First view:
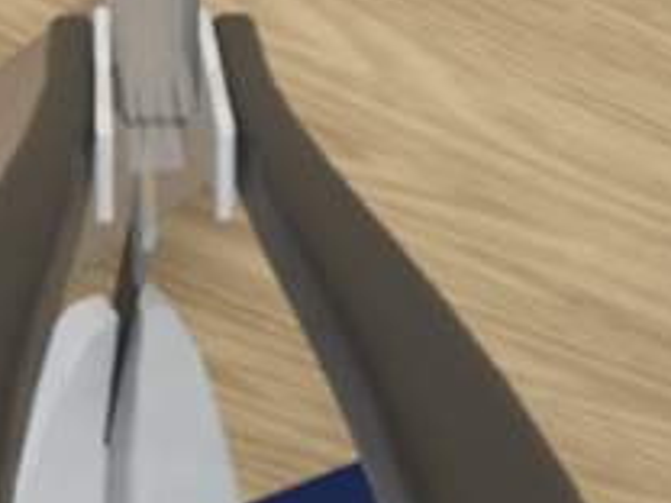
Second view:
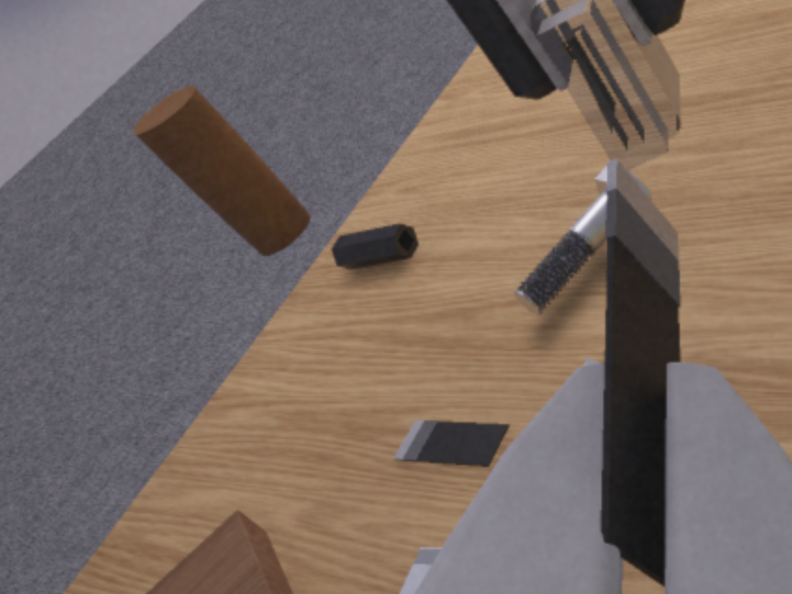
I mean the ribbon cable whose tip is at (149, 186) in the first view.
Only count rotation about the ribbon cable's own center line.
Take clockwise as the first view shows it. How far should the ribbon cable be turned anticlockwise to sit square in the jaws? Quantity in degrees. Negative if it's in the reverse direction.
27
